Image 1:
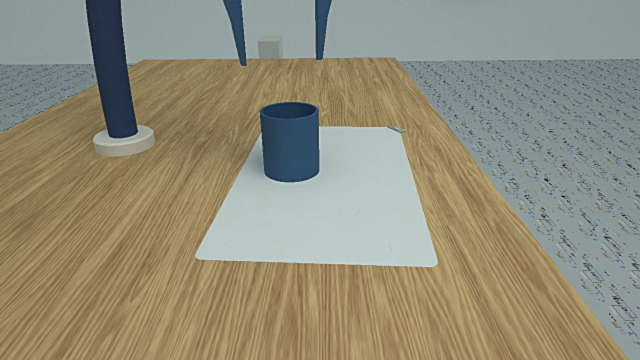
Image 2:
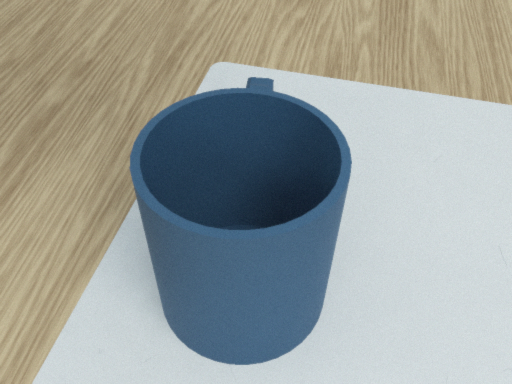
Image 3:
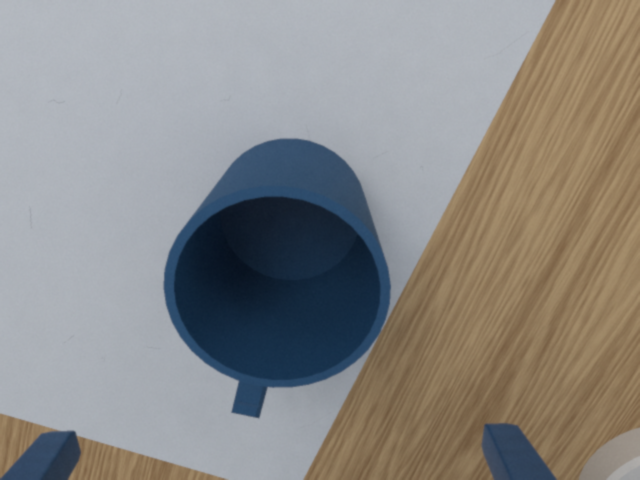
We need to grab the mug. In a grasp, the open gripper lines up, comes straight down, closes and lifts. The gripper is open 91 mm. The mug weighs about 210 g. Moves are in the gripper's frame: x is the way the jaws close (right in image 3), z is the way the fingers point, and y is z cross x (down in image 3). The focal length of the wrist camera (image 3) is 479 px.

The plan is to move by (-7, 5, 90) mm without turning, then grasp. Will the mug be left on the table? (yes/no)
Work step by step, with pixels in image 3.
Open fingertips: (167, 282) and (392, 278)
Their height above the table: 58 mm
Way in: clear.
The fingers overlap it by 28 mm from their tips.
Width at the pads: 75 mm
Once gripped, the pads press on it about 10° from head-on.
Weight: about 210 g
Center of mass: (283, 253), 4 mm horizontally from the middle of where it's gripped
The pads can hold that.
Answer: no
